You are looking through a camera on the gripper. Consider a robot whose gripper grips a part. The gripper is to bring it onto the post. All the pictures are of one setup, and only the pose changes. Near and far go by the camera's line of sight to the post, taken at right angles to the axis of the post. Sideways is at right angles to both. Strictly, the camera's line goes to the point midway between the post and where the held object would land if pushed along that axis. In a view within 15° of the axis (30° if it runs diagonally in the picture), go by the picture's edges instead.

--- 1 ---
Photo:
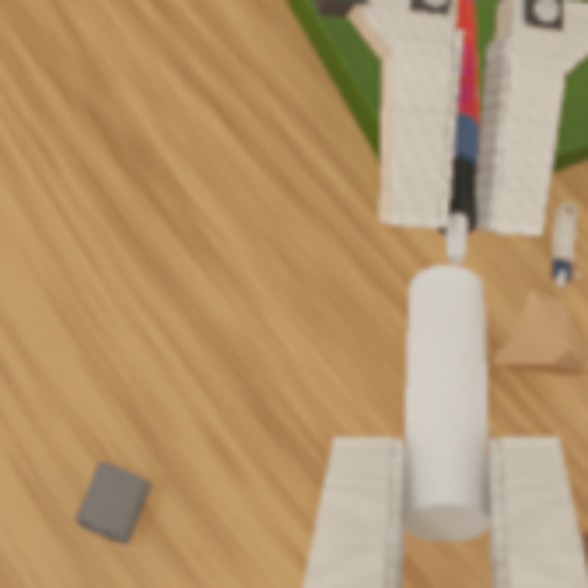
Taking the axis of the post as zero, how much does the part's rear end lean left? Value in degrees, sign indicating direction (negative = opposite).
0
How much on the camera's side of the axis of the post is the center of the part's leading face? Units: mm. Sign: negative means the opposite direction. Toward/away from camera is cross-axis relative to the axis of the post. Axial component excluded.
0
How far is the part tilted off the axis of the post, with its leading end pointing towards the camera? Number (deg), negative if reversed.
7
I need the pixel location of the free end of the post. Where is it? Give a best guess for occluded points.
(456, 258)

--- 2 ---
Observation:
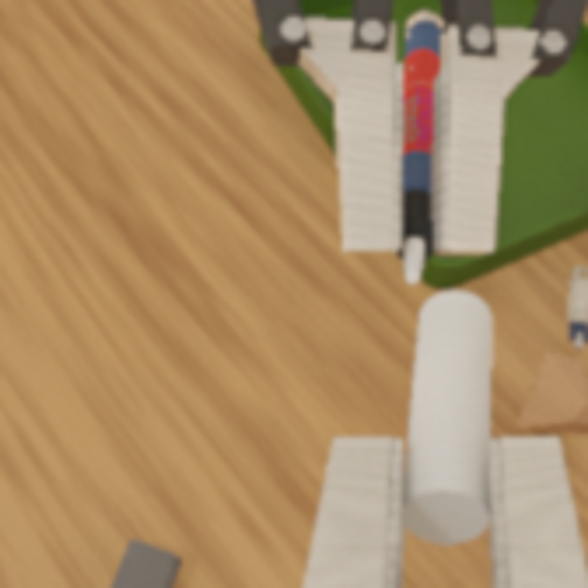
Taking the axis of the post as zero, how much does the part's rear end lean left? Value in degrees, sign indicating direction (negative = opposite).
2
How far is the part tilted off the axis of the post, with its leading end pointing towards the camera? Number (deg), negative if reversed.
2
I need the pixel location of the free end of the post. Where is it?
(412, 277)

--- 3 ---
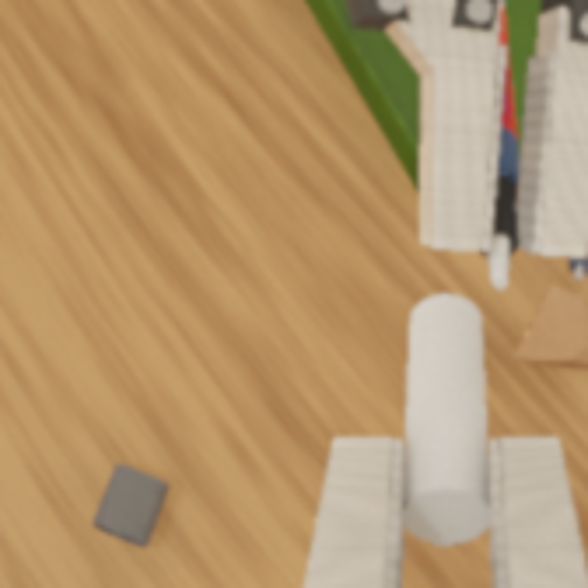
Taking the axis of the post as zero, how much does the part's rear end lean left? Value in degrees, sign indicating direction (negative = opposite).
0
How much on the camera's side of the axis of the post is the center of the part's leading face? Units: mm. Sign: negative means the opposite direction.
-7
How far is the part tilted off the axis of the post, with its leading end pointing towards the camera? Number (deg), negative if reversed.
-8
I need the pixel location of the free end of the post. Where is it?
(500, 283)

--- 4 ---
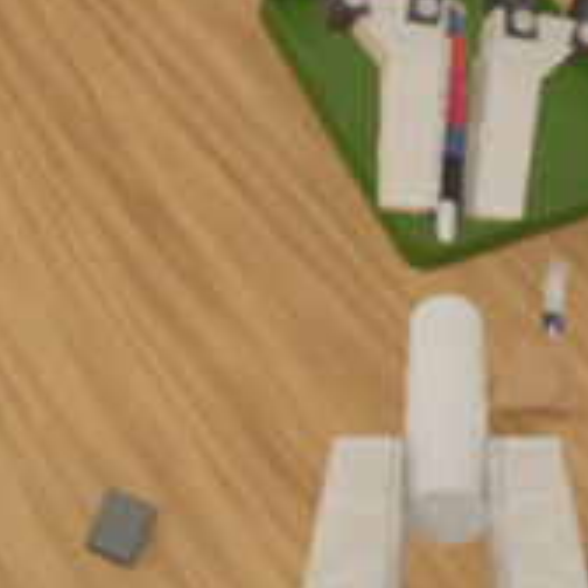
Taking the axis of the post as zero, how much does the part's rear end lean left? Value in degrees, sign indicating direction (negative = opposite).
0
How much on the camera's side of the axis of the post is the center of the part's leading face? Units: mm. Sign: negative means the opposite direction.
0
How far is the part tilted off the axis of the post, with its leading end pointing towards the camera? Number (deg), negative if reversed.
0
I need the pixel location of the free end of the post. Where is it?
(446, 235)

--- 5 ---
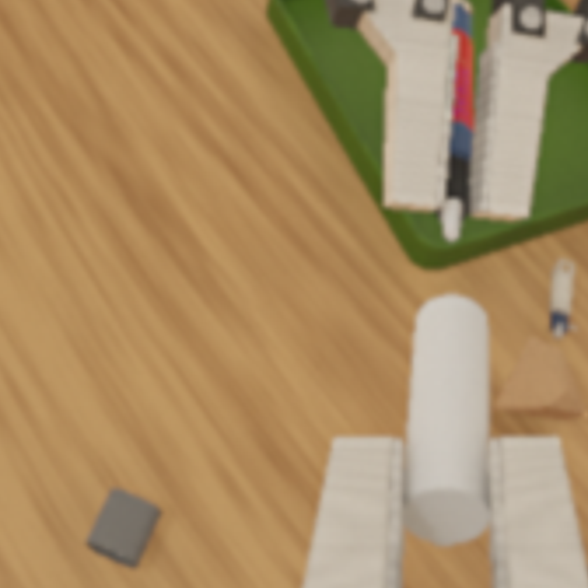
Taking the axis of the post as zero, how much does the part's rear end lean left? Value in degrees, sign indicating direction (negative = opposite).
1
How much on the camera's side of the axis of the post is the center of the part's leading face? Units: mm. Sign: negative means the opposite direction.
-1
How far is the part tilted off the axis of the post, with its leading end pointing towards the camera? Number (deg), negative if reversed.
0
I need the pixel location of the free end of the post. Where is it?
(451, 234)

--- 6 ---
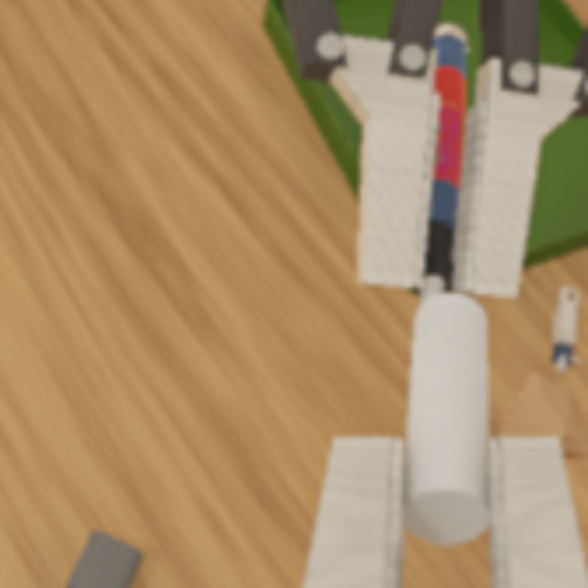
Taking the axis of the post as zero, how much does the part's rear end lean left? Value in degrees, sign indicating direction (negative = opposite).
0
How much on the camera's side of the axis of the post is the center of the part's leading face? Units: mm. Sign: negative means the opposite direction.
1
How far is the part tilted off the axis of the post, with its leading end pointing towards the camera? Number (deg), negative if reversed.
0
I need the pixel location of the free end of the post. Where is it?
(430, 318)

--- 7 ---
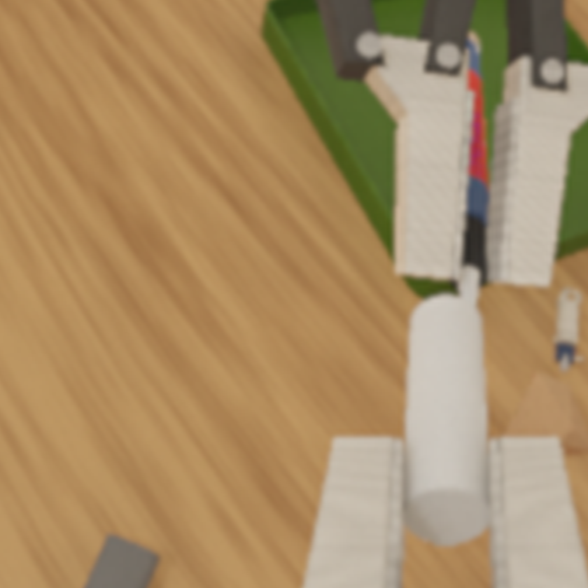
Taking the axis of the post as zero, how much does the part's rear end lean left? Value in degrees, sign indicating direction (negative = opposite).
0
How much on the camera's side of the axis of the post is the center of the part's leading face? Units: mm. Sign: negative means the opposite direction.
3
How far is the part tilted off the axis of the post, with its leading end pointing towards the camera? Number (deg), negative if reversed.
0
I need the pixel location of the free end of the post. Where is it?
(469, 307)

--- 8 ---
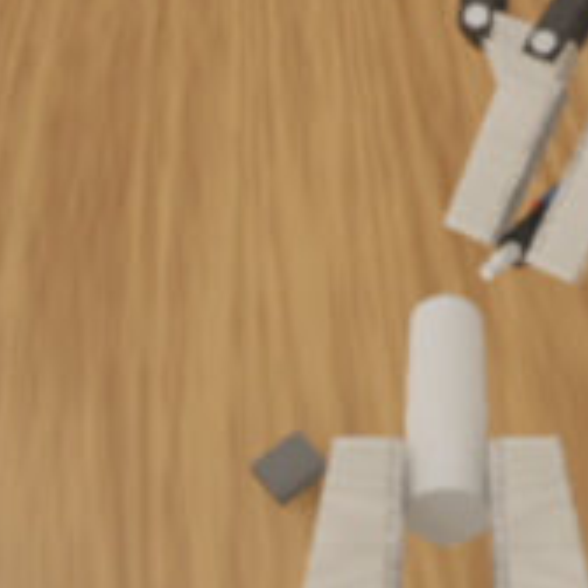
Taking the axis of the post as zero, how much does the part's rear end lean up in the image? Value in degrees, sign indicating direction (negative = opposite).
-28
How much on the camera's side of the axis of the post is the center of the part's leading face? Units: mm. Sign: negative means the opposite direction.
4
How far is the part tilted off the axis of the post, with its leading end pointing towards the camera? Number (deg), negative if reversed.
-21
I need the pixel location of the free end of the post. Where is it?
(486, 273)
